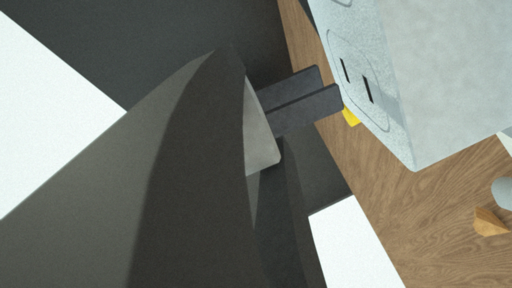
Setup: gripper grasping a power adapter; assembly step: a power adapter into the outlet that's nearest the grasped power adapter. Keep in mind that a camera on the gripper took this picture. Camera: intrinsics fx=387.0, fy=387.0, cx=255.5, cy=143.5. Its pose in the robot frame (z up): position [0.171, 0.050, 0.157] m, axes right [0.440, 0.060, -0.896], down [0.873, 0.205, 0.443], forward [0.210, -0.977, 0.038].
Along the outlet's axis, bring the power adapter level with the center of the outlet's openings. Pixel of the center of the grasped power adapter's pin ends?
(353, 73)
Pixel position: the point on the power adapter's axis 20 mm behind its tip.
(250, 118)
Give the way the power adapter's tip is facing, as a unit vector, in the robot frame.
[0.07, -0.02, -1.00]
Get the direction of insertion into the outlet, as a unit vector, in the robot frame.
[0.00, 0.00, -1.00]
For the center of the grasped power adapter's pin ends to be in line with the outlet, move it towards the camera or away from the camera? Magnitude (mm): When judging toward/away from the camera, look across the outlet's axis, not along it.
Away, 1.0 mm
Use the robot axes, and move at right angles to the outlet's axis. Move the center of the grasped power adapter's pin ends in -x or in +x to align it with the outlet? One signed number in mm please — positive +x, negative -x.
1.7
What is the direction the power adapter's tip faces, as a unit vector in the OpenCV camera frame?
[0.92, -0.39, 0.00]
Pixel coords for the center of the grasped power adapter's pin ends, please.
(330, 85)
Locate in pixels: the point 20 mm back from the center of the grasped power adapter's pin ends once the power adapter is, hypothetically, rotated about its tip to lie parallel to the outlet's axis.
(252, 123)
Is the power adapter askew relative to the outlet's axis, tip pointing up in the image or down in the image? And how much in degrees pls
Down, 3.6 degrees
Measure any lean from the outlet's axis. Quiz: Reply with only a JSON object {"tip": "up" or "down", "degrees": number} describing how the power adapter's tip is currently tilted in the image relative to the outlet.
{"tip": "down", "degrees": 3.6}
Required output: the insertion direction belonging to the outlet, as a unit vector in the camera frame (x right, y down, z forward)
[0.90, -0.44, -0.04]
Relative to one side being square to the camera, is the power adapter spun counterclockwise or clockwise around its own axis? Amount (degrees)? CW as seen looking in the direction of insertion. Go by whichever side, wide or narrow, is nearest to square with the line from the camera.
Clockwise, 28.1 degrees
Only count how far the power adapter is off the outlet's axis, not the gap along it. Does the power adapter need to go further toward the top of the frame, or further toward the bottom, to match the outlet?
Further toward the bottom
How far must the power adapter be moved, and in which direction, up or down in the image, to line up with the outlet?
1.5 mm down
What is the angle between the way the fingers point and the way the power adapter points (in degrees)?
75.3 degrees
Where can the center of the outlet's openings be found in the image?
(355, 79)
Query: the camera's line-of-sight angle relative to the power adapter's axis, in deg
77.0 degrees
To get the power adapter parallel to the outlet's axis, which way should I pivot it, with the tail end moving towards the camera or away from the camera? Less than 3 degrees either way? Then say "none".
none
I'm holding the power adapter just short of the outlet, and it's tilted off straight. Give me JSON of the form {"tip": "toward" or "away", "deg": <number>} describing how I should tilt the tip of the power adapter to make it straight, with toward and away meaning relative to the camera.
{"tip": "toward", "deg": 1.8}
